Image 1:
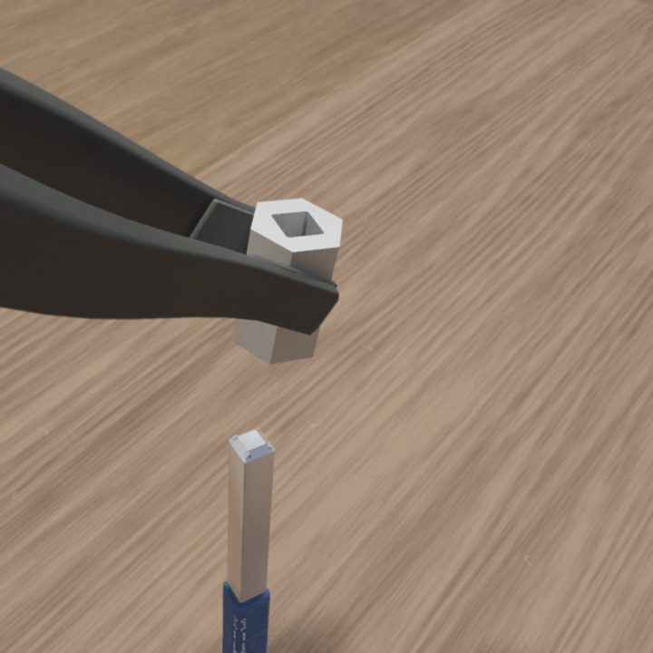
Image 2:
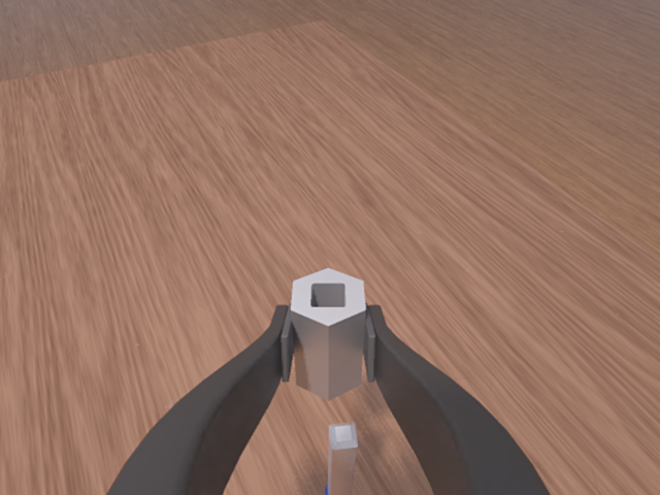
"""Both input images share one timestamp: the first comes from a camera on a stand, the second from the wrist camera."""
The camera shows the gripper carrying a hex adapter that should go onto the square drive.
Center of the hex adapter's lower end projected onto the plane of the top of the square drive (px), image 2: (327, 412)
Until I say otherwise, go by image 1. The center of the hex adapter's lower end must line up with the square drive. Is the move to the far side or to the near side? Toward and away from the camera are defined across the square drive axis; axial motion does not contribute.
Near side
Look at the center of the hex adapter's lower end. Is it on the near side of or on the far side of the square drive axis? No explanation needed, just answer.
Far side
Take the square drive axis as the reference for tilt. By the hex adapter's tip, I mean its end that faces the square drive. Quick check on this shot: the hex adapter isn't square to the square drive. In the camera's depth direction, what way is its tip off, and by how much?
Toward the camera, 4°
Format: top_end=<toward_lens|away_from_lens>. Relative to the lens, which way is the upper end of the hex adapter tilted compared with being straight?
top_end=away_from_lens
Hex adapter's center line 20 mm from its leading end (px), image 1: (287, 272)
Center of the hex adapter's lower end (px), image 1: (274, 335)
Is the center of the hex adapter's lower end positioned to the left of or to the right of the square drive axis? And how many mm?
4.7 mm right
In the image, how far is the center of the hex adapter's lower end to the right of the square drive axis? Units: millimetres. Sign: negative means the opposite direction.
4.7
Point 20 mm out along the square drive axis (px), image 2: (345, 407)
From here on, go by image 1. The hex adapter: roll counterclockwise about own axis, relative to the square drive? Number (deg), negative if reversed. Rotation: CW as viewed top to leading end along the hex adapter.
-7
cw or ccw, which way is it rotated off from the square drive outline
cw
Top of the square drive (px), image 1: (251, 440)
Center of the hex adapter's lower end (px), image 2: (328, 370)
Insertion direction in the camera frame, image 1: [-0.07, 0.74, 0.67]
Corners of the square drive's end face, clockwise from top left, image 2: (331, 424), (352, 421), (355, 442), (334, 445)
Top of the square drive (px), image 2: (343, 433)
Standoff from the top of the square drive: 30.6 mm
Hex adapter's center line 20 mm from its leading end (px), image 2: (328, 328)
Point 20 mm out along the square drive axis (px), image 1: (253, 388)
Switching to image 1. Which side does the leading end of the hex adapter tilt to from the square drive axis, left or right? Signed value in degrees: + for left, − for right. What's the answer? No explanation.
7
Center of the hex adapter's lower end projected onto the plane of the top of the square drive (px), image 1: (270, 417)
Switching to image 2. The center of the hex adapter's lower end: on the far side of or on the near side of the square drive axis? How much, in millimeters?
7.5 mm to the far side
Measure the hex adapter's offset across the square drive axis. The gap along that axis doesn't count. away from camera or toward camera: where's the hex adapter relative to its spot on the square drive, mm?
away from camera, 7.5 mm
